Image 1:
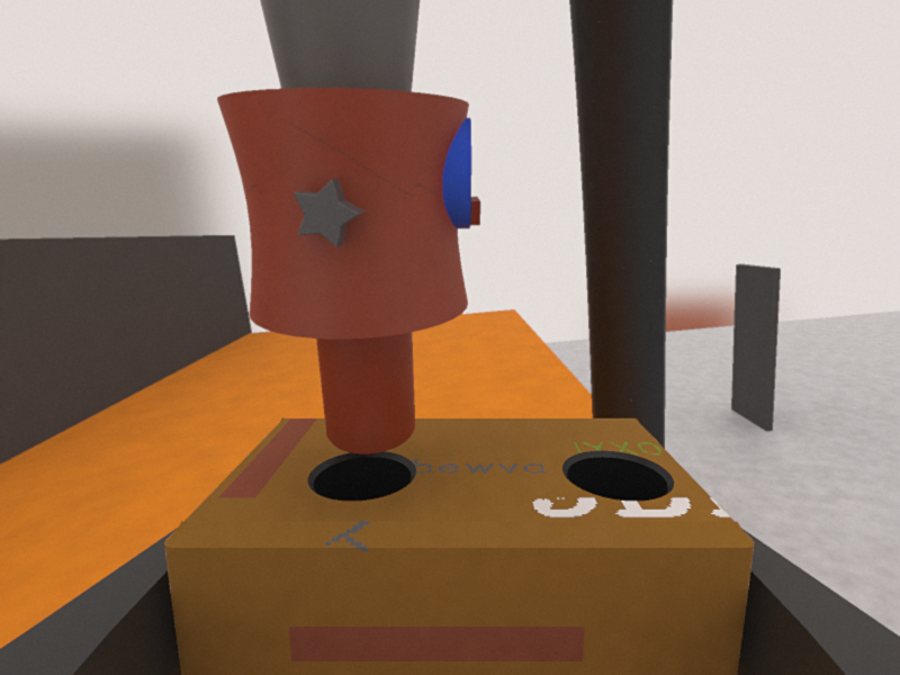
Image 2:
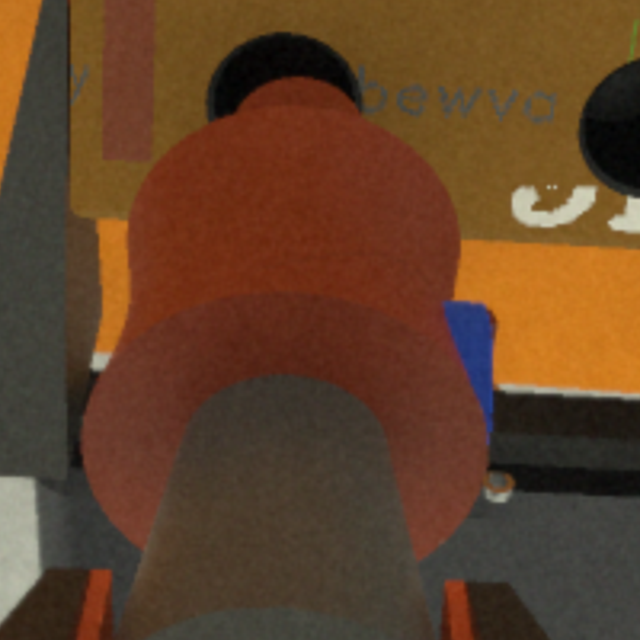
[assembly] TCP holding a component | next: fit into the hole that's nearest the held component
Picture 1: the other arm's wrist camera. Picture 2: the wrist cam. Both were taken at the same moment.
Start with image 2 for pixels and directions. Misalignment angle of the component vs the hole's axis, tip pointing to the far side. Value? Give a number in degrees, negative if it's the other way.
-8.2
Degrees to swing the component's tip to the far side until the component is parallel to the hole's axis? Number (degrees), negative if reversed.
+8.2
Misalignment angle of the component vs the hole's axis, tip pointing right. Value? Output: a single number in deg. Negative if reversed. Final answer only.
+0.2
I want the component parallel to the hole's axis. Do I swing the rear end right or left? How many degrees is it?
right, 0.2 deg
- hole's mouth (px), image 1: [363, 473]
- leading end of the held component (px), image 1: [371, 430]
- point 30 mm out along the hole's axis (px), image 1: [355, 294]
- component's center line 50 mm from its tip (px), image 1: [348, 94]
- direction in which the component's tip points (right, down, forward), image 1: [0.00, 0.94, 0.33]
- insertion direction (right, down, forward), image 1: [0.00, 0.98, 0.20]
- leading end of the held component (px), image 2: [298, 132]
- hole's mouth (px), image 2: [284, 106]
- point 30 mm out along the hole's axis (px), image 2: [277, 225]
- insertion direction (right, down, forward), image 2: [0.00, -0.36, 0.93]
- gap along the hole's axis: 8 mm
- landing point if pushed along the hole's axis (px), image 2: [299, 107]
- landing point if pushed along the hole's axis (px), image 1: [373, 473]
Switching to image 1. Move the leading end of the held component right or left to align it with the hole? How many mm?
left, 2 mm
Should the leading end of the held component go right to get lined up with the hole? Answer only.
no
